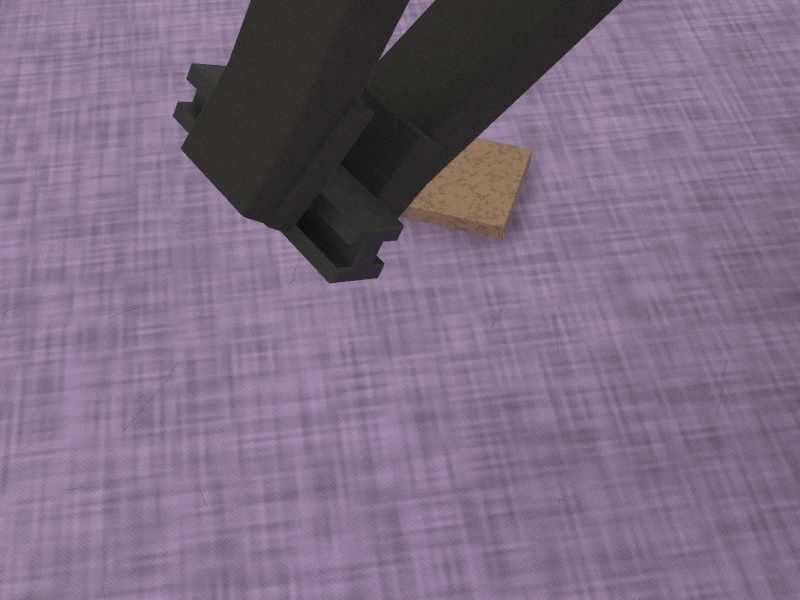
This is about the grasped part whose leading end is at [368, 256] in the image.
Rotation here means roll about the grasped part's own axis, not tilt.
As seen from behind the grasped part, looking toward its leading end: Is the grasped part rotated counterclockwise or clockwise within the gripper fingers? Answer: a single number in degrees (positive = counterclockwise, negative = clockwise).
-17
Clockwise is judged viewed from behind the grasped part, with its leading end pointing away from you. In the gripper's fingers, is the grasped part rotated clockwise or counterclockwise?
clockwise
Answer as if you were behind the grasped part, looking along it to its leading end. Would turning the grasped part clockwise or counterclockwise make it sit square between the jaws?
counterclockwise
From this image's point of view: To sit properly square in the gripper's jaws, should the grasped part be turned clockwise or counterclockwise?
clockwise
